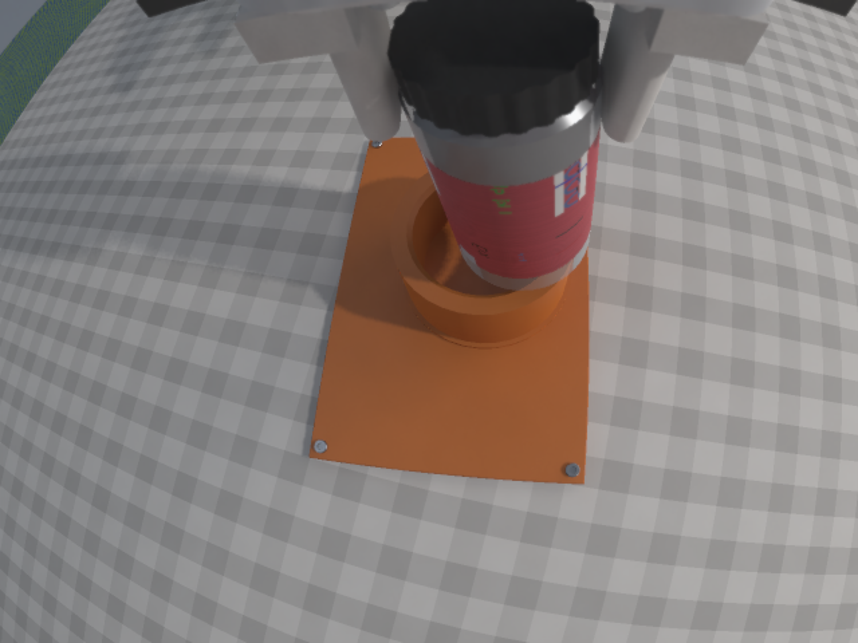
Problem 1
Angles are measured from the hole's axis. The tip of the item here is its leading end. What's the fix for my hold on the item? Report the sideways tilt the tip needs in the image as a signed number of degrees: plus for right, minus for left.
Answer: -5°

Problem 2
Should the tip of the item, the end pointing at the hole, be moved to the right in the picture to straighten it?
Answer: No

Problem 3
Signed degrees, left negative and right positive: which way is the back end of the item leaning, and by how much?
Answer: -5°

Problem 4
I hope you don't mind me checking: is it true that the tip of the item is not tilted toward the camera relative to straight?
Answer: Yes

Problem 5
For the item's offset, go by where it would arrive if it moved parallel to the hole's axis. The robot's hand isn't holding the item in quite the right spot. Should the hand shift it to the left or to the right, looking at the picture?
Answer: It should shift it to the left.

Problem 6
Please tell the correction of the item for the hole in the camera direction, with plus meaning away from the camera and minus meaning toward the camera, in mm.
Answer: +7.1 mm

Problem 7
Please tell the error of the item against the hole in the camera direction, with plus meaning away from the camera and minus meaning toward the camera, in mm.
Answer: -7.1 mm
